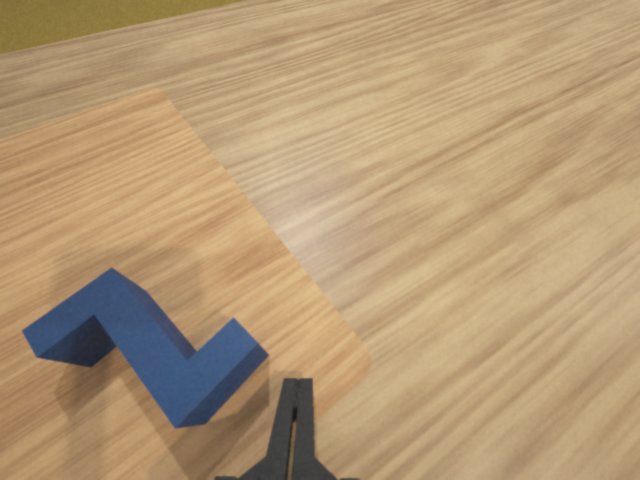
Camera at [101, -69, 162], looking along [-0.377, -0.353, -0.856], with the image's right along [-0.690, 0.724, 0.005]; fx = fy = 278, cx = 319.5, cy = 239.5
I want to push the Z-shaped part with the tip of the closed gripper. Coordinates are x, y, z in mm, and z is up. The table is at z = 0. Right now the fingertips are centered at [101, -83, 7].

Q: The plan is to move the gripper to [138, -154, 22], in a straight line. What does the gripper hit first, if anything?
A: The Z-shaped part
